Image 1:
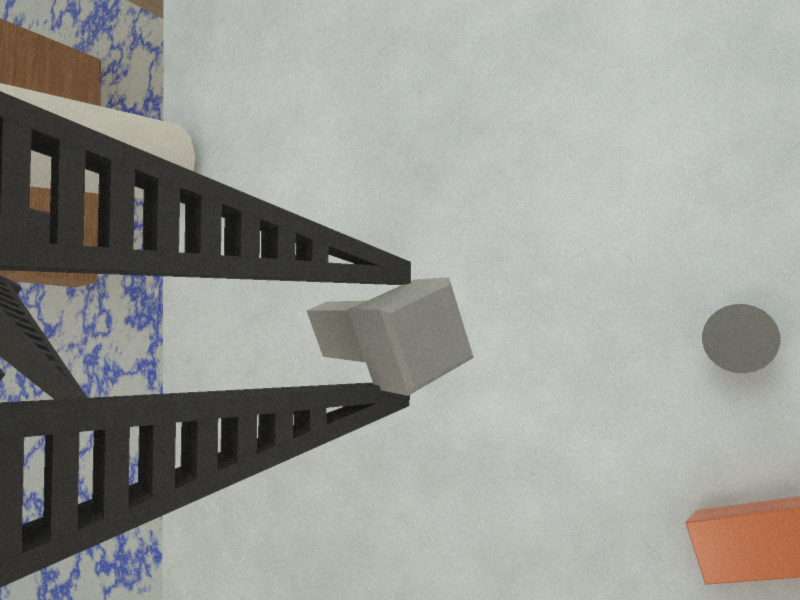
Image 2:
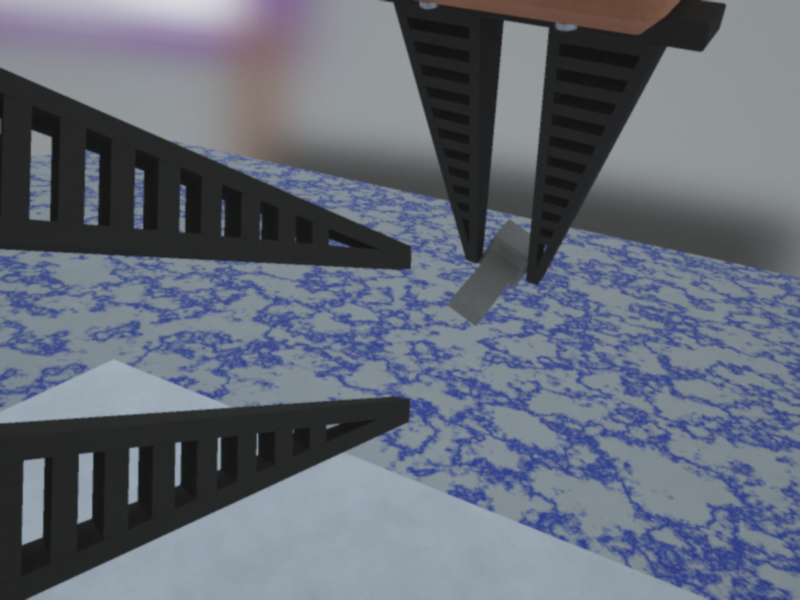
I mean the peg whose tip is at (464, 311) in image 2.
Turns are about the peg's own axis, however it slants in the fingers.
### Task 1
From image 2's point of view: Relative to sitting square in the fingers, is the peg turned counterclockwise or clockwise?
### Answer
clockwise
